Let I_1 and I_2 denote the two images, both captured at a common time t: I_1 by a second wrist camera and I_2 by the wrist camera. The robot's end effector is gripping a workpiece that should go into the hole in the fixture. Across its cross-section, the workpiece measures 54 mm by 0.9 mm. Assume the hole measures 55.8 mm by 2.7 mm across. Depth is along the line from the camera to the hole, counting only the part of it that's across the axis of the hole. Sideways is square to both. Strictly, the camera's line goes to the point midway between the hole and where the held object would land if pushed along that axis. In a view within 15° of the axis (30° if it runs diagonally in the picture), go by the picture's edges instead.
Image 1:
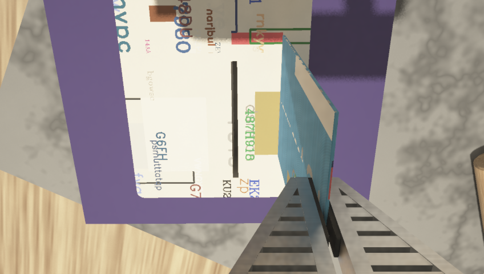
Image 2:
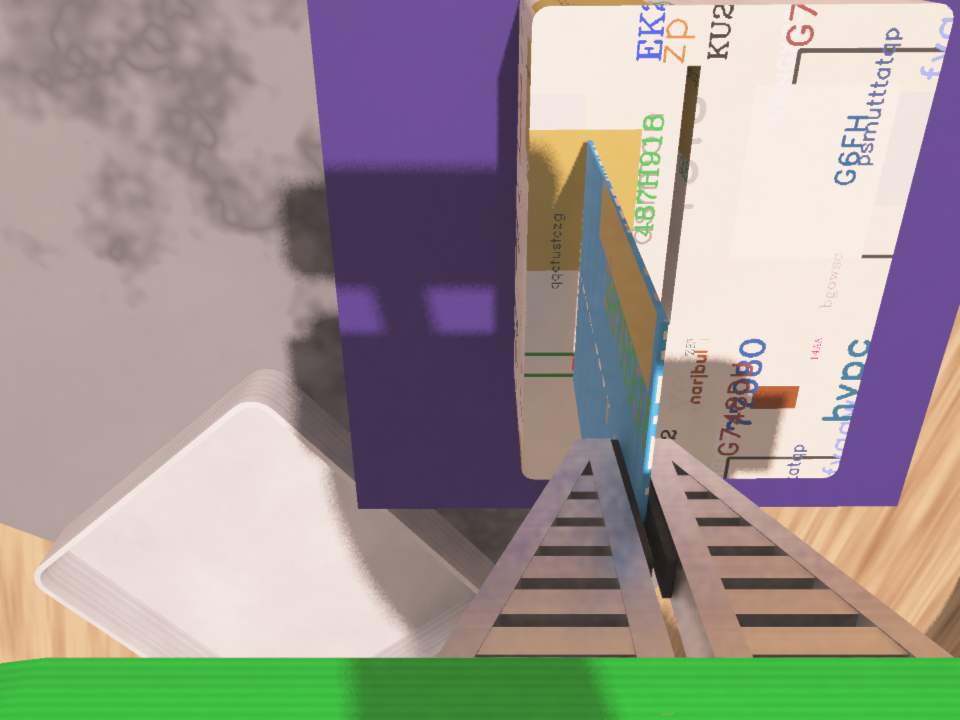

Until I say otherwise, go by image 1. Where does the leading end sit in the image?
[281, 99]
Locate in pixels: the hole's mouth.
[234, 123]
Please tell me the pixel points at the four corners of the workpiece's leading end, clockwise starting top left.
[282, 38], [284, 38], [279, 152], [277, 152]
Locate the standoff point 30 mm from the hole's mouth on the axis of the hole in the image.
[233, 151]
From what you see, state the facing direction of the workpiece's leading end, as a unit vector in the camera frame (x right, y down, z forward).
[-0.03, -0.41, 0.91]
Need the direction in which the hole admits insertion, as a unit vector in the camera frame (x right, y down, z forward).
[0.00, -0.39, 0.92]
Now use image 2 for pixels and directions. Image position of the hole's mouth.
[678, 205]
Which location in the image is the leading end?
[581, 268]
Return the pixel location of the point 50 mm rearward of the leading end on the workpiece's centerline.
[607, 382]
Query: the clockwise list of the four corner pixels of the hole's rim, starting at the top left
[687, 65], [701, 65], [670, 325], [658, 325]
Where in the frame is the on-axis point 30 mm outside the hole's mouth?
[714, 258]
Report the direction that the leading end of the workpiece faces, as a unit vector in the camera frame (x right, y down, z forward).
[0.03, -0.46, 0.89]
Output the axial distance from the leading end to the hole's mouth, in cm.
0.40 cm
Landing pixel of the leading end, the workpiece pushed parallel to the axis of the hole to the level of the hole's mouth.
[579, 261]
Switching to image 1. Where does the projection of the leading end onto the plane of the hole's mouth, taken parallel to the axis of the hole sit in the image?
[280, 96]
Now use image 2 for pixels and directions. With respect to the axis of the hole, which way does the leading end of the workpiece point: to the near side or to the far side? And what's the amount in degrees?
Far side, 2°
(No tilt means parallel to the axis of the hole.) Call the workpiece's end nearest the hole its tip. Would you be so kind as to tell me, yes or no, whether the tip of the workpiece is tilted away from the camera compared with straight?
Yes
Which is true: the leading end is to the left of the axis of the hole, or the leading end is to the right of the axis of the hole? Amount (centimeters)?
Left, 2.34 cm
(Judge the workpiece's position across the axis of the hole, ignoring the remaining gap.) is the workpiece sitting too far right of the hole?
no
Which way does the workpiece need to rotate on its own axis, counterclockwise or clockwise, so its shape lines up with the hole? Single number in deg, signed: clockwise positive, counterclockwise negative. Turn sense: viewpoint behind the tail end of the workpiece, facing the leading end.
0
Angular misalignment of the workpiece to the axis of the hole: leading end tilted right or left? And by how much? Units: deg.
Right, 1°
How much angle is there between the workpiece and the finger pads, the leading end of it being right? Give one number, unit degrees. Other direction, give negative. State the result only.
+2
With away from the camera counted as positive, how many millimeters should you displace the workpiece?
-1.6 mm
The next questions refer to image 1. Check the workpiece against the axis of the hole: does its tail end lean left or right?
Right
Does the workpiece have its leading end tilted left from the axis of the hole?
Yes
